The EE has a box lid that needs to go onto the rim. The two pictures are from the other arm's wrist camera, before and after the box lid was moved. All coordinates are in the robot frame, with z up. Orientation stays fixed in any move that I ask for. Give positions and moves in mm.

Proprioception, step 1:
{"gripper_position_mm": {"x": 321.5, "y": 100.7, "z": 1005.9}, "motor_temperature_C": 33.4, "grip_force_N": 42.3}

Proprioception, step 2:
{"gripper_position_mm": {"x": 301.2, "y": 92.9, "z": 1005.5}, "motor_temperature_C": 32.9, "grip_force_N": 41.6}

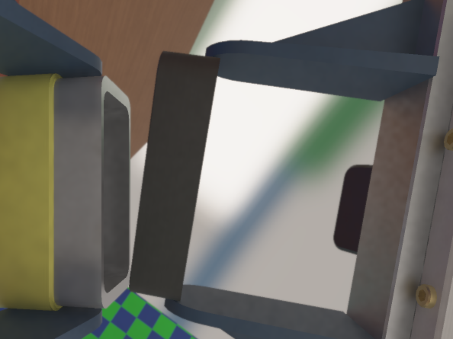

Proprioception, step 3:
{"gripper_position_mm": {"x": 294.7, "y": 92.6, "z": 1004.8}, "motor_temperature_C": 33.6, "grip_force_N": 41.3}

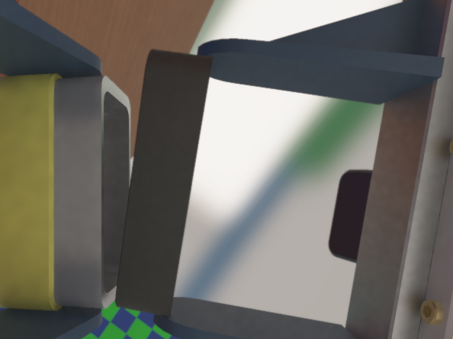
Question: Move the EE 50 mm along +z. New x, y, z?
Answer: {"x": 294.7, "y": 92.6, "z": 1054.8}

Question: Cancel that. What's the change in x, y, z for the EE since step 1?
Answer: {"x": -26.8, "y": -8.1, "z": -1.1}

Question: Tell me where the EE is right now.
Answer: {"x": 294.7, "y": 92.6, "z": 1004.8}
